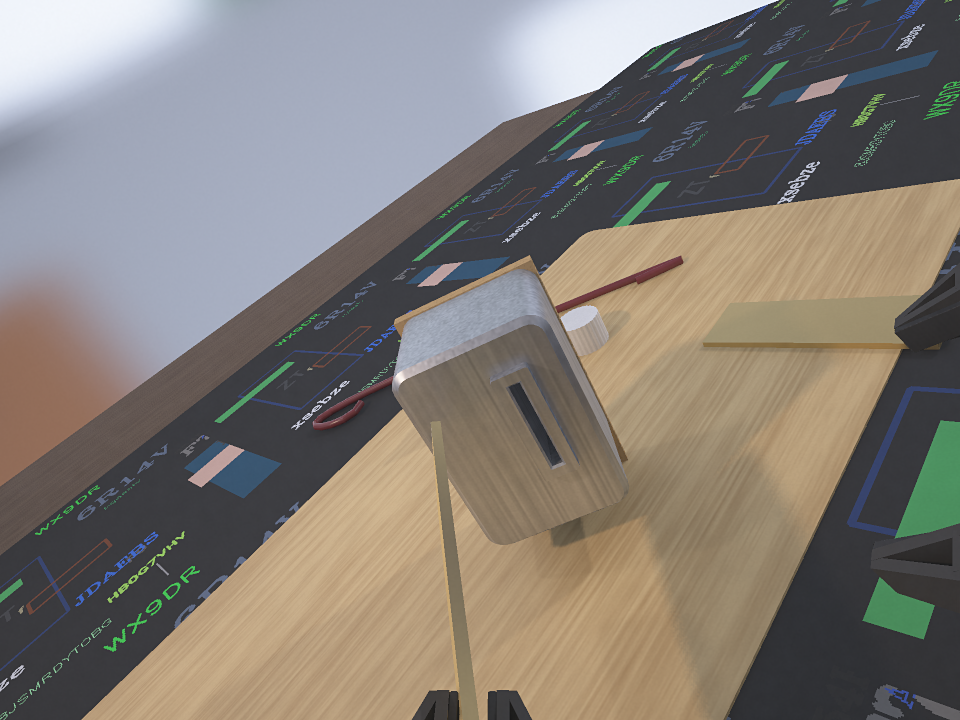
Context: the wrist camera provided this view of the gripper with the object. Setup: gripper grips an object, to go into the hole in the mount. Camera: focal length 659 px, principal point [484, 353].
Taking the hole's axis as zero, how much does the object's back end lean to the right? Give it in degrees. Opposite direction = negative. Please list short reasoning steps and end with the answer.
Tip at [438, 465]
50 mm back along its center line: [458, 633]
If it were straight, that would be at [428, 624]
The difference has a component of 28.3 px to the right
At about 5.17 px/mm, that's 28.3 / 5.17 = 5.5 mm
Its back end leans asin(5.5 / 50) = 6° that way, so its tip points to the left
Answer: 6
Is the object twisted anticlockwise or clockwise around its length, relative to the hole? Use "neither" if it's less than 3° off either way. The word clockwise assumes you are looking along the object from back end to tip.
Clockwise
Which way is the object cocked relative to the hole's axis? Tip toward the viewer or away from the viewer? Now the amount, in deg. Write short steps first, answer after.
Tip at [438, 465]
50 mm back along its center line: [458, 633]
If it were straight, that would be at [428, 624]
The difference has a component of 12.9 px away from the viewer
At about 3.62 px/mm, that's 12.9 / 3.62 = 3.6 mm
Its back end leans asin(3.6 / 50) = 4° that way, so its tip points toward the viewer
Answer: 4° toward
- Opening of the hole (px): [536, 427]
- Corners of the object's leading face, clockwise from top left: [430, 421], [440, 420], [446, 506], [437, 507]
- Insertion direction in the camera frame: [-0.02, -0.46, 0.89]
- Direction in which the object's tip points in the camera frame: [-0.13, -0.51, 0.85]
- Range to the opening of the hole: 18.7 cm
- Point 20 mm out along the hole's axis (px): [544, 471]
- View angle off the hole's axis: 34°
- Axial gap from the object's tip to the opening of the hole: 15.6 mm
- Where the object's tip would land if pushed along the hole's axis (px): [441, 431]
